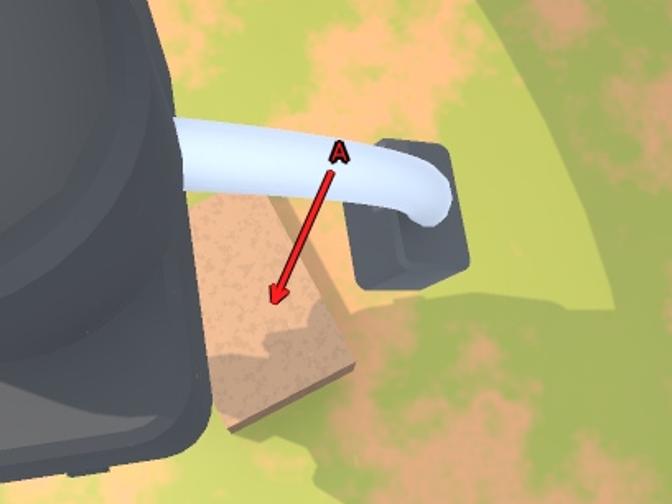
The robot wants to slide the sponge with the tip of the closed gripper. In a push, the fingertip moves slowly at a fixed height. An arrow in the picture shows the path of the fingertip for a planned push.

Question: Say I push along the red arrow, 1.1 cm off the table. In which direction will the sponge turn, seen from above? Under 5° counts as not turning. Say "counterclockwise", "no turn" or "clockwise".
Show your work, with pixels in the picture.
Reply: The push goes from (330, 172) to (274, 301).
In the picture, it goes mostly down.
The center of mass is at (243, 304).
The push's line passes right of the center of mass.
Pushing down, right of the center of mass, turns it clockwise.
Answer: clockwise
